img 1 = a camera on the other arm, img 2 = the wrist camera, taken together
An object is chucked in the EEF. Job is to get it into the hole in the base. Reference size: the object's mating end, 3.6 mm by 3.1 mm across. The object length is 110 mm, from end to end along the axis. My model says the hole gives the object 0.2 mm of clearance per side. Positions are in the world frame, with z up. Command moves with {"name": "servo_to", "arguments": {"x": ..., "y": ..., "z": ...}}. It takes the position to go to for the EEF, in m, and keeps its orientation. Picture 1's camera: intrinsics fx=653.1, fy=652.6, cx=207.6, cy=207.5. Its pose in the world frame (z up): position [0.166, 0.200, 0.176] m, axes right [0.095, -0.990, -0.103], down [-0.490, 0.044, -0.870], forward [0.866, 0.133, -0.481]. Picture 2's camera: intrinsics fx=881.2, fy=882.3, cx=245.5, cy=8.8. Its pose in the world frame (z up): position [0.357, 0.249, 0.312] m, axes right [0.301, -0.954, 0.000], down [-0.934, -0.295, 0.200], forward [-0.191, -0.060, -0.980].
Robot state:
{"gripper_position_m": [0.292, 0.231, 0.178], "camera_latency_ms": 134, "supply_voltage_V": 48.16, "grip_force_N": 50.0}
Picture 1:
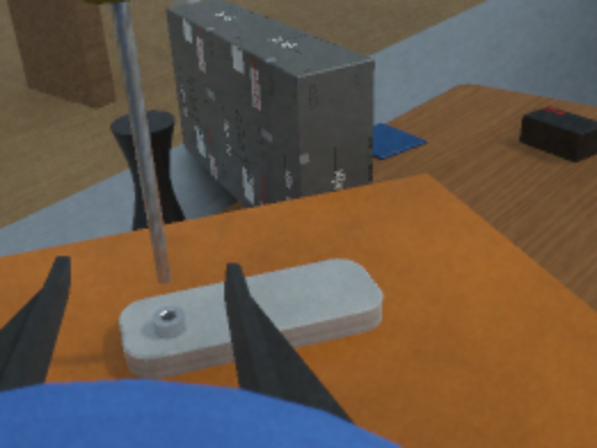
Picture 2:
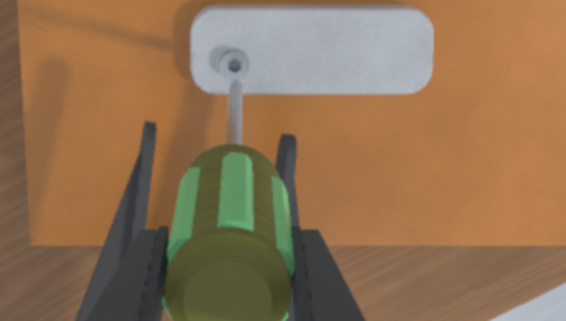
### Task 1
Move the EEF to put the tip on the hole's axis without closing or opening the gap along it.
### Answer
{"name": "servo_to", "arguments": {"x": 0.294, "y": 0.232, "z": 0.178}}

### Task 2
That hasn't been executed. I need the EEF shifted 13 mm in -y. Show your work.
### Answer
Now at [0.292, 0.231, 0.178]
Move by [0.000, -0.013, 0.000]
x: 0.292 + 0.000 = 0.292
y: 0.231 - 0.013 = 0.218
z: 0.178 + 0.000 = 0.178
So: {"name": "servo_to", "arguments": {"x": 0.292, "y": 0.218, "z": 0.178}}
